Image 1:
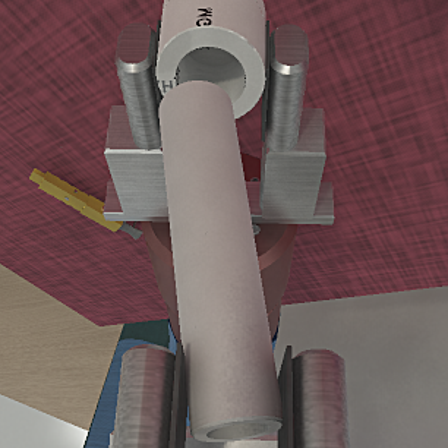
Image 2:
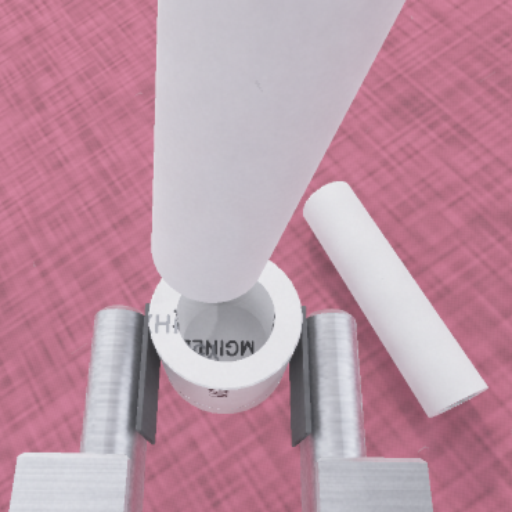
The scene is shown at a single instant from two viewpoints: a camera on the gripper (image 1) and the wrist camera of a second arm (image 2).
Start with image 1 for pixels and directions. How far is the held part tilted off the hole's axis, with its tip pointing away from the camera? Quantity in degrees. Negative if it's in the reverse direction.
0
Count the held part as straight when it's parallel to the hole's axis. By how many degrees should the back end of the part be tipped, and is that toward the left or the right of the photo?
9°, toward the left.
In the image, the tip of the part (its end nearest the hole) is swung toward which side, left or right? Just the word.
left
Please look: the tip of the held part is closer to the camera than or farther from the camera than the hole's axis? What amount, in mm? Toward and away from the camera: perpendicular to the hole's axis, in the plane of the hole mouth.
closer, 5 mm
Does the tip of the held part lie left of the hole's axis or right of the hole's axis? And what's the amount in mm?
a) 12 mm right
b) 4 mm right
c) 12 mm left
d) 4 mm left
d
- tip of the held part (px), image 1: (195,112)
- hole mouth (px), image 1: (210,80)
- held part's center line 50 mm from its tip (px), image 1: (214,253)
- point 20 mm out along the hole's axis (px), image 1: (208,126)
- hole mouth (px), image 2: (225,314)
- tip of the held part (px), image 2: (209,249)
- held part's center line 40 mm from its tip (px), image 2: (252,86)
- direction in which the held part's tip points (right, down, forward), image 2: [-0.17, 0.30, 0.94]
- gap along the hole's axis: 20 mm
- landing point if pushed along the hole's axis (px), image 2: (211,293)
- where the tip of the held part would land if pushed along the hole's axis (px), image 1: (199,65)
